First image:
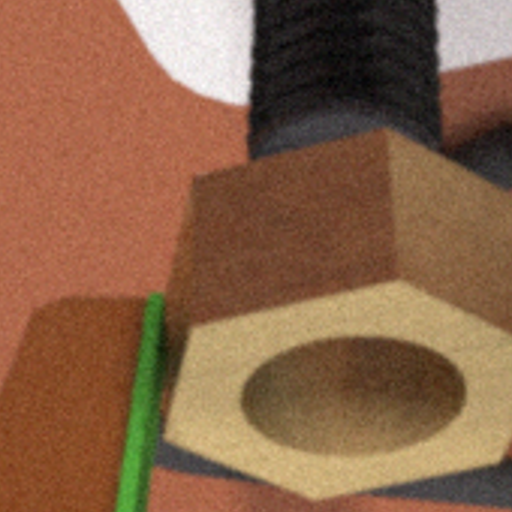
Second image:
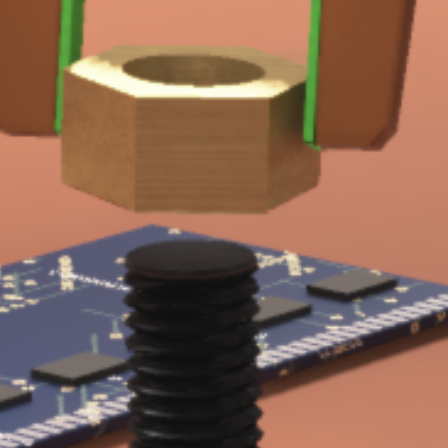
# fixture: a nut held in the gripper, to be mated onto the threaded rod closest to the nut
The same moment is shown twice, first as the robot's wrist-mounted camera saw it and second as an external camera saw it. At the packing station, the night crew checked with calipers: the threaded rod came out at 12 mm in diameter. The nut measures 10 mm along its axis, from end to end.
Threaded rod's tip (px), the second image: (190, 255)
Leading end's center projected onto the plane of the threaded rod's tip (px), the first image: (345, 165)
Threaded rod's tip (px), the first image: (344, 174)
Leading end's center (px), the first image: (345, 246)
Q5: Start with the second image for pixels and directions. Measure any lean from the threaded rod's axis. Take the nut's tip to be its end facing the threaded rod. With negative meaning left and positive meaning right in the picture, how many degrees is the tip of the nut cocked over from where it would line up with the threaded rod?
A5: -3°
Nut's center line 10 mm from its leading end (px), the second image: (193, 72)
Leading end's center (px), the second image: (191, 185)
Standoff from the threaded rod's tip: 6.0 mm
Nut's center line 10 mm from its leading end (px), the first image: (353, 395)
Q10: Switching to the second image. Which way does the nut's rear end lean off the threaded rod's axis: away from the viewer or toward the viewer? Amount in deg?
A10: 1° toward
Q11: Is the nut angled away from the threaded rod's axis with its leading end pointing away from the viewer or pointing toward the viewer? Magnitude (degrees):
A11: 1° away
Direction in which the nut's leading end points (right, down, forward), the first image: [-0.03, -0.79, 0.62]
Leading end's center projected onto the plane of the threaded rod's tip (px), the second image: (193, 252)
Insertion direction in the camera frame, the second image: [-0.01, 0.94, 0.34]
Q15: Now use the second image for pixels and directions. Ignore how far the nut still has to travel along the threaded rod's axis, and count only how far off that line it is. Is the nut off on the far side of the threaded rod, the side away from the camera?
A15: Yes
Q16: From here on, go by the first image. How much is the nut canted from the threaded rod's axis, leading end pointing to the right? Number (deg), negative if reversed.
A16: -3
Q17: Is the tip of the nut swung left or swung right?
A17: It's swung left.
